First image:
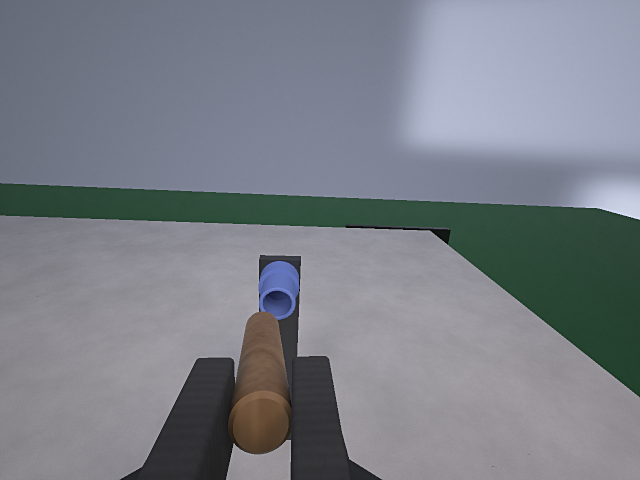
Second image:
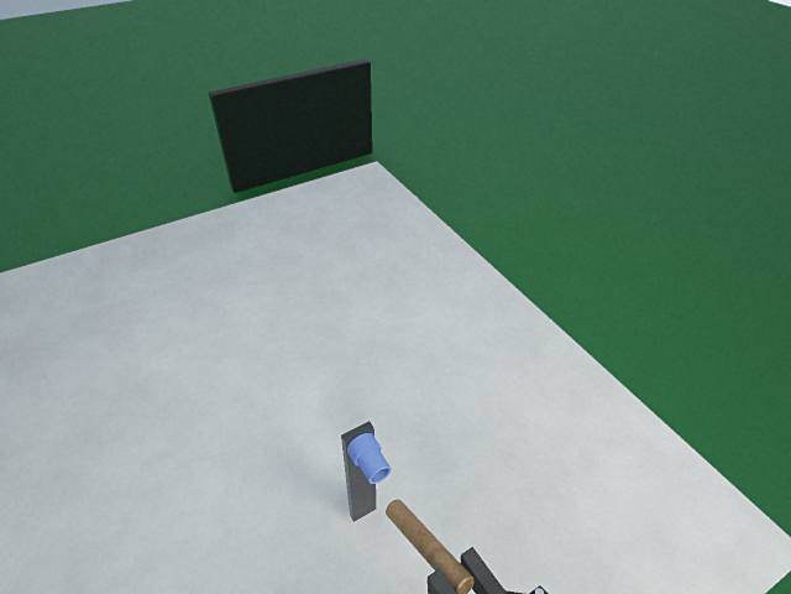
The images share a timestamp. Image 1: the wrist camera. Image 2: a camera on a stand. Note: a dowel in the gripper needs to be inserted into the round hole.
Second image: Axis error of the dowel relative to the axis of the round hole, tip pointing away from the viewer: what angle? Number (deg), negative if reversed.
+16
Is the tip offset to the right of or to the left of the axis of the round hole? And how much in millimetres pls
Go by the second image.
3.8 mm left
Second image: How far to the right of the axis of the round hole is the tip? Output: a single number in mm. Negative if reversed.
-3.8
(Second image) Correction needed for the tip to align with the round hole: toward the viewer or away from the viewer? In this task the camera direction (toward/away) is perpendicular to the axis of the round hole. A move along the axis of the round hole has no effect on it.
away
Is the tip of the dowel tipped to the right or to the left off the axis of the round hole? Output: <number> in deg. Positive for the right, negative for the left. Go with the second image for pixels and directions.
-9
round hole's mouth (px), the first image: (277, 304)
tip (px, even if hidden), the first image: (262, 326)
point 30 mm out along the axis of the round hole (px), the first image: (273, 342)
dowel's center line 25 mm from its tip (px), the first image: (262, 348)
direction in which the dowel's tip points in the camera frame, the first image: [-0.17, -0.03, 0.99]
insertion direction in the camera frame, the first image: [-0.07, -0.32, 0.94]
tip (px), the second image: (393, 507)
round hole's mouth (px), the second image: (380, 475)
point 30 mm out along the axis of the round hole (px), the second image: (404, 513)
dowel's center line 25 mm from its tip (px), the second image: (416, 533)
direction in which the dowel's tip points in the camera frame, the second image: [-0.56, -0.34, 0.76]
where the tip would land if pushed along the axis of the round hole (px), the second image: (374, 476)
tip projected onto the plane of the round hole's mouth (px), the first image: (267, 297)
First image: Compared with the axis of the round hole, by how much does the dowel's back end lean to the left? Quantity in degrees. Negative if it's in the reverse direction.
-3
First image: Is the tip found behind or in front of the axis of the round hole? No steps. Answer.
in front
